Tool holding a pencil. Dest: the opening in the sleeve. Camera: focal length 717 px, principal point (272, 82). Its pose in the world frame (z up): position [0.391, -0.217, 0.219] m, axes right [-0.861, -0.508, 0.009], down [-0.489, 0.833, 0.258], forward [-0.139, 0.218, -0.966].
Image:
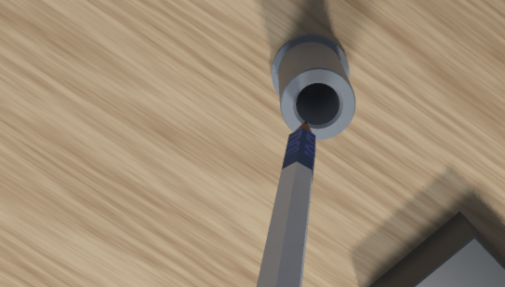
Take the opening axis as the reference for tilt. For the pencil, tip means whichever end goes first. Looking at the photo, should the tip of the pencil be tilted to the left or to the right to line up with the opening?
To the left.

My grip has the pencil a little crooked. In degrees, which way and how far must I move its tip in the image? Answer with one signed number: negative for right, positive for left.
6°

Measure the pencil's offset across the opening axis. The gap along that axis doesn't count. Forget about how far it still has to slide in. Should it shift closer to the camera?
Yes

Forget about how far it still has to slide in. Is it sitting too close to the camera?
No

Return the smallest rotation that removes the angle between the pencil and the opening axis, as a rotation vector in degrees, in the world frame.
[3, -5, 0]

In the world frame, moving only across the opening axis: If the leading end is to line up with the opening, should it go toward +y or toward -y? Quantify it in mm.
-y, 5.5 mm

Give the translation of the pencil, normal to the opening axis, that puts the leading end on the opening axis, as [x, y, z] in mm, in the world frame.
[-0.7, -5.5, 0.0]
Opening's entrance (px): (318, 104)
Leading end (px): (305, 122)
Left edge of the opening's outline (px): (296, 109)
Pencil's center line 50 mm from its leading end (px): (292, 203)
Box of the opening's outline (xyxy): [296, 83, 339, 125]
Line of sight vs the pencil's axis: 19°
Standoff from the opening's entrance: 2.1 mm
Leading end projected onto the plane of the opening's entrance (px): (305, 120)
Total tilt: 6°
